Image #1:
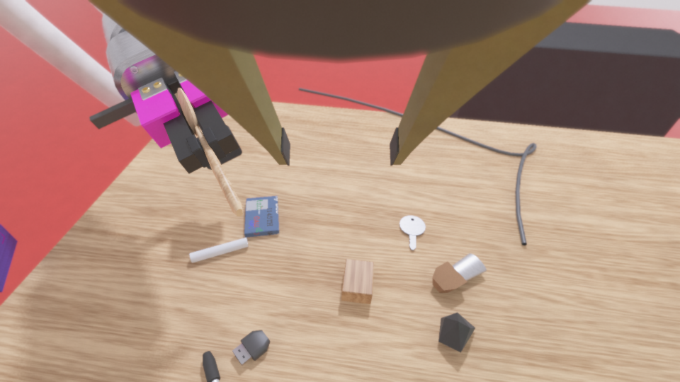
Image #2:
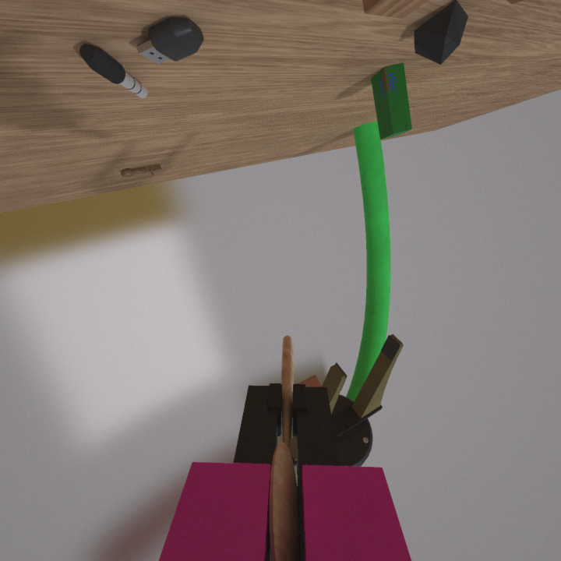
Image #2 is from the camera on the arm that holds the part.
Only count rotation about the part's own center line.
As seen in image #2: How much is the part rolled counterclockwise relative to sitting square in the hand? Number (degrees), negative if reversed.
14.5
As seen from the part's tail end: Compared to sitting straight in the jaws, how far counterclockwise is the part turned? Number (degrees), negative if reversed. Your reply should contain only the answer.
14.5
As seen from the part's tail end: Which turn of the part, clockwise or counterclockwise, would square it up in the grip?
clockwise
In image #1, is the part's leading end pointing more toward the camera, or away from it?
toward
